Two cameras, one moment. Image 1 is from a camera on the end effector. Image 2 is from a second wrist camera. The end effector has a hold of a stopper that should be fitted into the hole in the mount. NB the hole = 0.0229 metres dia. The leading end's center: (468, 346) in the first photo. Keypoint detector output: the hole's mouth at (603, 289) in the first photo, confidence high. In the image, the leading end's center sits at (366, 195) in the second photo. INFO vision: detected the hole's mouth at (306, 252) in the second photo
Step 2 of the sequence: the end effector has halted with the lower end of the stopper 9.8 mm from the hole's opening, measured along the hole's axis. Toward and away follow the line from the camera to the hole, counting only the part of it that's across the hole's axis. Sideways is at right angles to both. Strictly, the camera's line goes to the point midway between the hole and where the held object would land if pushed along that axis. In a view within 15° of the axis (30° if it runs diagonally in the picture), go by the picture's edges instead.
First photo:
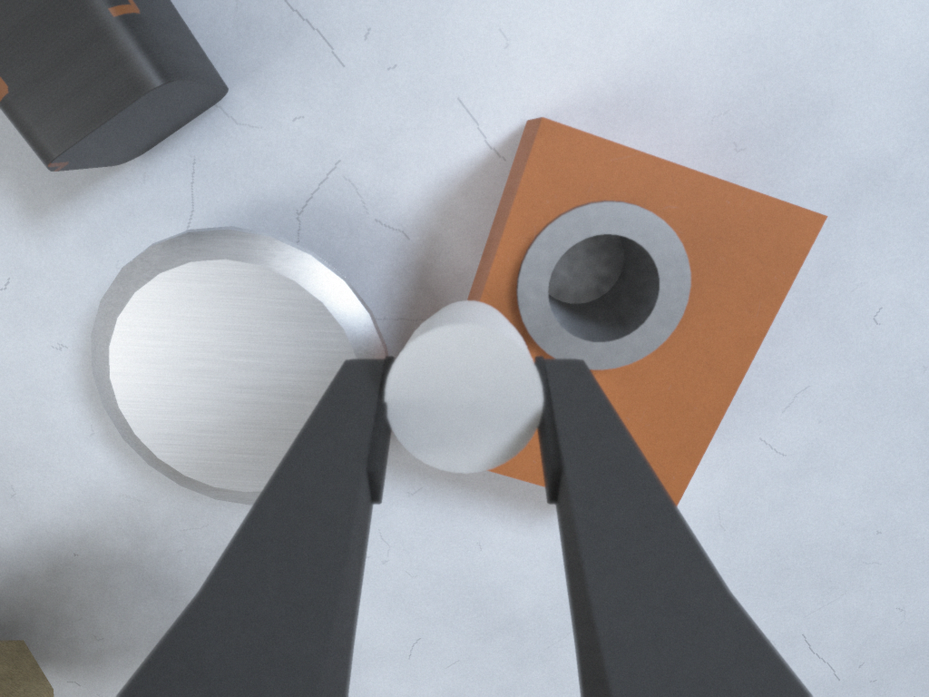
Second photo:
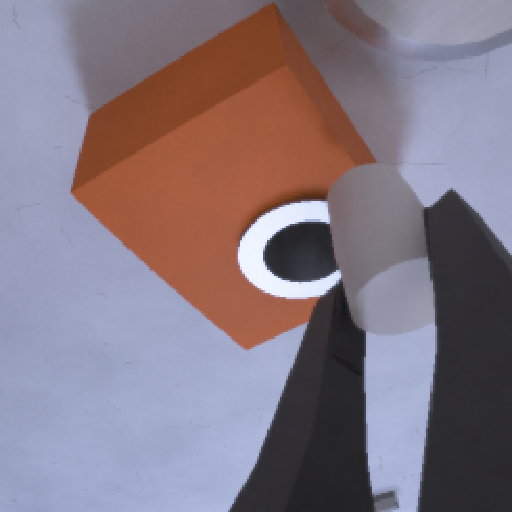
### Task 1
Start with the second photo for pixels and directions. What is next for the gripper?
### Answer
Swing the stopper's back end 3 degrees to the left and 3 degrees toward the viewer, pivoting on its leading end. Shift the stopper 17 mm to the left and 23 mm away from the viewer. Then slide it straight in.
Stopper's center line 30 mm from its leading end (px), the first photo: (463, 399)
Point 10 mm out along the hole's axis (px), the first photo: (614, 302)
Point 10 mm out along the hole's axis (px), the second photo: (312, 281)
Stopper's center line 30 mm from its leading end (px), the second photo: (408, 296)
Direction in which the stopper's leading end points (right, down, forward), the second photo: [-0.29, -0.60, 0.75]
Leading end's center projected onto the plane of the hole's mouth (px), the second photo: (357, 168)
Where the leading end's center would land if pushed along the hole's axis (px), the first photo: (468, 330)
